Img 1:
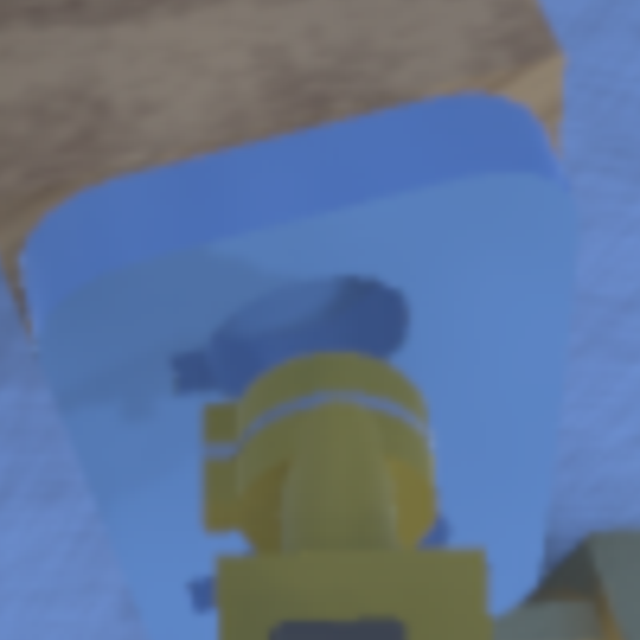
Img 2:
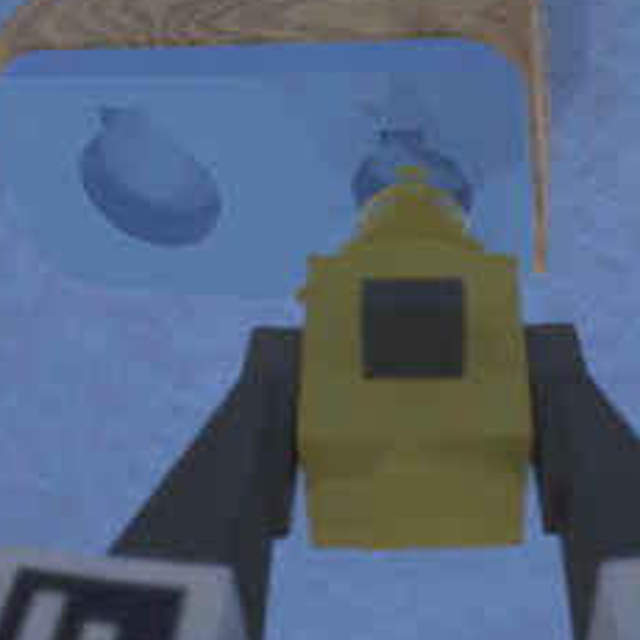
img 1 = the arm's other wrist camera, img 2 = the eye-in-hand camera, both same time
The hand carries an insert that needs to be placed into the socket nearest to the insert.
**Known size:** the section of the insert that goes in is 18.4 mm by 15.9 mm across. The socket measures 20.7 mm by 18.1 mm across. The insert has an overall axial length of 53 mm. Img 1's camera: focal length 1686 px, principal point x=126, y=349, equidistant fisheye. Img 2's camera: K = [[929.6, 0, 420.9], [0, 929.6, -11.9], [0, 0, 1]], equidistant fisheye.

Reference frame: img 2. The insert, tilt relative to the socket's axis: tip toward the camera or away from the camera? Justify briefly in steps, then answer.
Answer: If it were straight, the insert would be seen about 43° from end-on
It's seen about 30° from end-on
Its tail end leans 43 - 30 = 13° toward the camera, so its tip points away from the camera
Answer: Away

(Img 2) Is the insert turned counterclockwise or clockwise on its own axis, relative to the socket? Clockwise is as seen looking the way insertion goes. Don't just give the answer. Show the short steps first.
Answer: Across its tip, its midline runs from x=359, y=228 to x=464, y=227
Matched to the socket, that would run from x=360, y=233 to x=463, y=222
So it's rolled about 6° clockwise
Answer: Clockwise

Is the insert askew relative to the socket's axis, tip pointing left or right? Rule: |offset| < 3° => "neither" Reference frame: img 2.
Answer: Left

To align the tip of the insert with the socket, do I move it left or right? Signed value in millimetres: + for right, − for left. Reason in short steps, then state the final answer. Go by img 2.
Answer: Tip at x=412, y=228, socket at x=411, y=194
Gap along the axis ≈ 7.9 mm
Pushed straight in, it lands at x=419, y=193
Its miss has a component of 8.1 px right
Scale that way ≈ 6.66 px/mm
Offset = 8.1 / 6.66 = 1.2 mm
Answer: -1.2

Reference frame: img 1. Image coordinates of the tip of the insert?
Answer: x=330, y=413

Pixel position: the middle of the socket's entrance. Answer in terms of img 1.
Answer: x=308, y=343

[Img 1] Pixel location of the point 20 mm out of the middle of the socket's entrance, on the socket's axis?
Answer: x=370, y=549

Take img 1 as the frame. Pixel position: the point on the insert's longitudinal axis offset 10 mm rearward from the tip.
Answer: x=337, y=511

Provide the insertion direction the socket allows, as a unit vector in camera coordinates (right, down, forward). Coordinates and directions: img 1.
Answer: [-0.19, -0.81, 0.55]

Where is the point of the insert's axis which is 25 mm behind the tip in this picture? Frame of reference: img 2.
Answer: x=413, y=330

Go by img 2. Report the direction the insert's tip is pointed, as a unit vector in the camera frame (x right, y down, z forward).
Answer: [-0.02, -0.26, 0.97]

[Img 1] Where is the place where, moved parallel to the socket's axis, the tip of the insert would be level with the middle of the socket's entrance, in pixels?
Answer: x=306, y=335
